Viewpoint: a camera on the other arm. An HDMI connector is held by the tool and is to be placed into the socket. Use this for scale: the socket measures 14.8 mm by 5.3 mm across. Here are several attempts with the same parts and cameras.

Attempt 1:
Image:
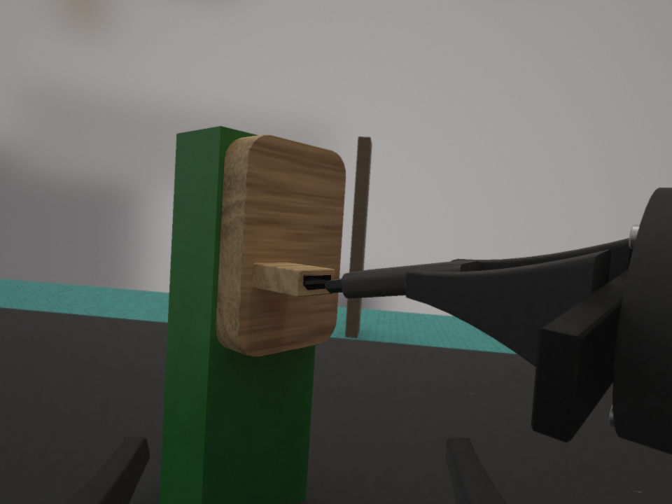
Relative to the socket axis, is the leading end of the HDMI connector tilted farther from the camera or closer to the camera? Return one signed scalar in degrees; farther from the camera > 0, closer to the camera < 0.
-4

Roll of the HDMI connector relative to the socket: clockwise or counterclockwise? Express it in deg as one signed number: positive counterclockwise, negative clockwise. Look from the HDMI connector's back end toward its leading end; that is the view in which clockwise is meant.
4

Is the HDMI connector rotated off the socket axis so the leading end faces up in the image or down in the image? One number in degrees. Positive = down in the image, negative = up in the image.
11

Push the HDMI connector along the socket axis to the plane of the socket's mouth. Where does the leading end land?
(317, 282)

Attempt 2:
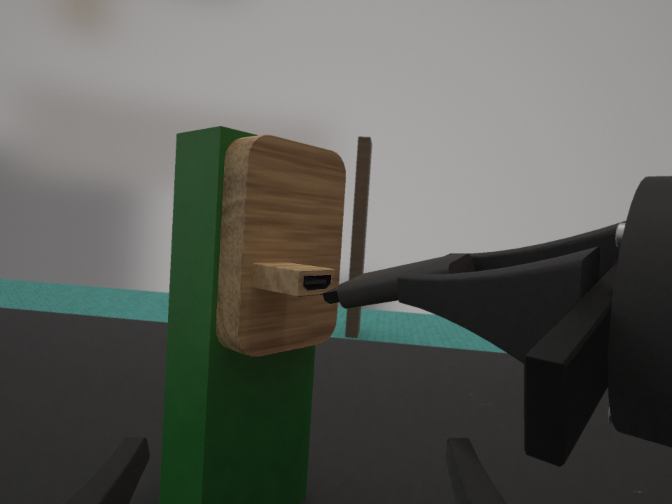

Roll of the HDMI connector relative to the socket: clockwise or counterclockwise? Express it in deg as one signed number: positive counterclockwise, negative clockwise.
13

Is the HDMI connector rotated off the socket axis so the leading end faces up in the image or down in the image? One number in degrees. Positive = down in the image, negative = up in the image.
16

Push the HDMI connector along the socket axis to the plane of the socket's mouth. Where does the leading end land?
(317, 290)

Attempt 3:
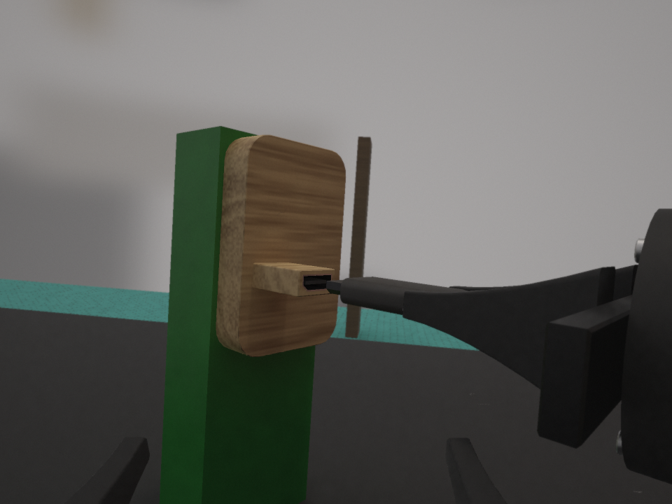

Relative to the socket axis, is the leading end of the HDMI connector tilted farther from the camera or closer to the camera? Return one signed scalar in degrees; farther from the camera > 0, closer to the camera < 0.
0

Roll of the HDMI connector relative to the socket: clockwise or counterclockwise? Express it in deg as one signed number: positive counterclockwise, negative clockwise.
0

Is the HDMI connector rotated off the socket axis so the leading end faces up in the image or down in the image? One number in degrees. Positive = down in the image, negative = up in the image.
0

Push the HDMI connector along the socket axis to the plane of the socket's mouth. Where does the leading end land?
(317, 282)

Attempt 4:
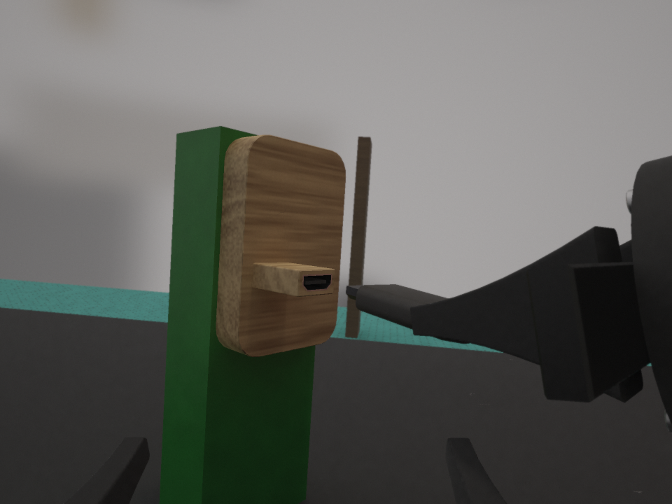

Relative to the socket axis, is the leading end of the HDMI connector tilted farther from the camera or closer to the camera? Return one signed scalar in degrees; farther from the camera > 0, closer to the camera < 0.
10

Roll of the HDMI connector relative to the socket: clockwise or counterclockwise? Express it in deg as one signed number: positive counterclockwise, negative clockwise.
0

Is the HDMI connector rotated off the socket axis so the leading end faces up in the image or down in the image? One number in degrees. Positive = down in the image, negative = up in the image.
-5

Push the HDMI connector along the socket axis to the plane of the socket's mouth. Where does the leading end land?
(323, 284)

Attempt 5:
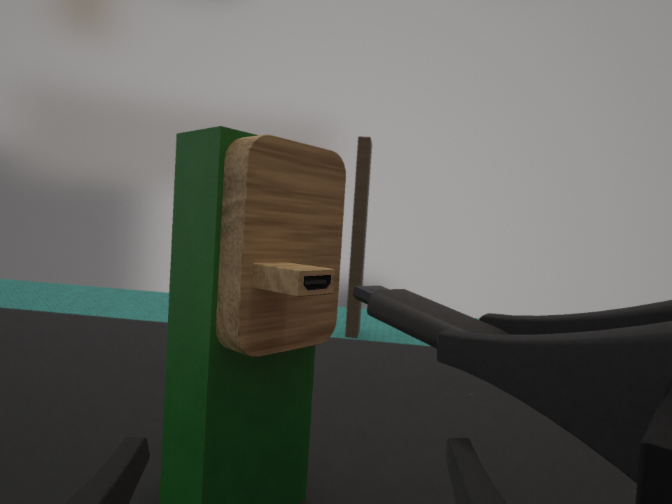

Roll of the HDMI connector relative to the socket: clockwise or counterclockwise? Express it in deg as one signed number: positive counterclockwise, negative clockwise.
-2

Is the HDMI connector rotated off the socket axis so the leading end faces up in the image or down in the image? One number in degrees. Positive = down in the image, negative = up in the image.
-12

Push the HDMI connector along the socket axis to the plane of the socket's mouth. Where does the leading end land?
(313, 282)

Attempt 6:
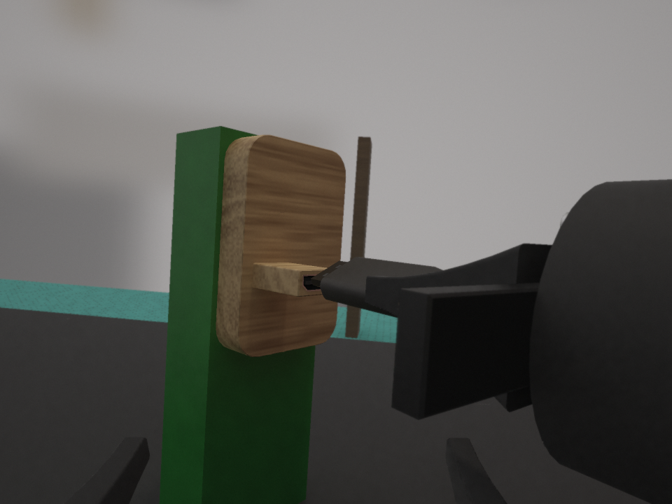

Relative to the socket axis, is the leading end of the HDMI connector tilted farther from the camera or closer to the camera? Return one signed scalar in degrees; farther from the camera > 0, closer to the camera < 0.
10

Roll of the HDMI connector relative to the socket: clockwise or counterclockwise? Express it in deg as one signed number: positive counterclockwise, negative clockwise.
27

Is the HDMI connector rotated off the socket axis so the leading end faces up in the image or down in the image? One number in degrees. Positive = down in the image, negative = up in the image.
-1

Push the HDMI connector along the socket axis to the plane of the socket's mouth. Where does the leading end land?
(314, 272)

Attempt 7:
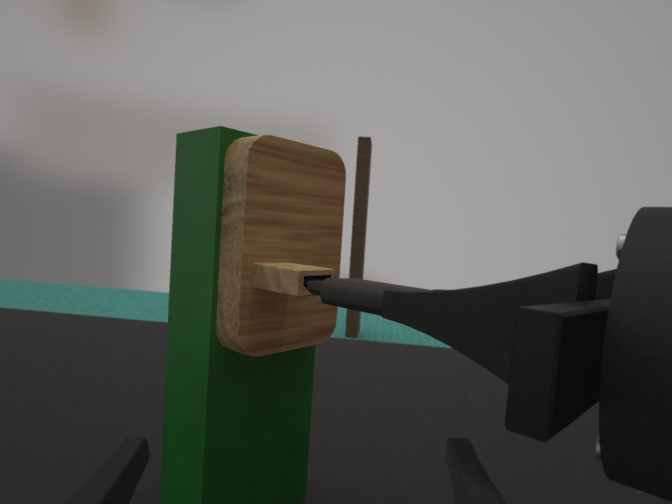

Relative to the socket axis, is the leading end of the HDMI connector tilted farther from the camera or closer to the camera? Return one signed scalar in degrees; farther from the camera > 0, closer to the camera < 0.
0

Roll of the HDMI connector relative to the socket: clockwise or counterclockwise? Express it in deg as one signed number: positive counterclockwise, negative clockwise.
-3

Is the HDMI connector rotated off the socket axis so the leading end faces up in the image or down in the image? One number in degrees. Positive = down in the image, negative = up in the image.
0

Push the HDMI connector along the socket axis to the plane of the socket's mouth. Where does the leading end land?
(303, 284)

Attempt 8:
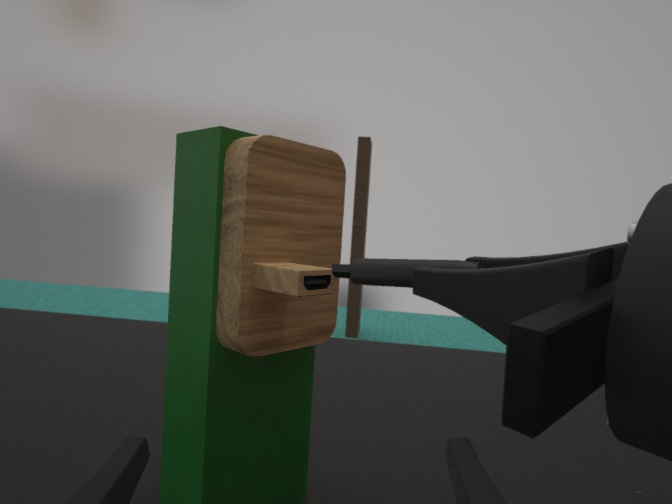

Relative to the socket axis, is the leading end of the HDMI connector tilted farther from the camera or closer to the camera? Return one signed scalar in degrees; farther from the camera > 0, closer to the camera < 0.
-9

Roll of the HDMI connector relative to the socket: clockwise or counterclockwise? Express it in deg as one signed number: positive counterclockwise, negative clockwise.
-6

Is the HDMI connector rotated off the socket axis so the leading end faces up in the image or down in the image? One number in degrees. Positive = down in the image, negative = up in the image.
5

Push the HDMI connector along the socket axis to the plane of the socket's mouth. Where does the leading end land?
(317, 268)
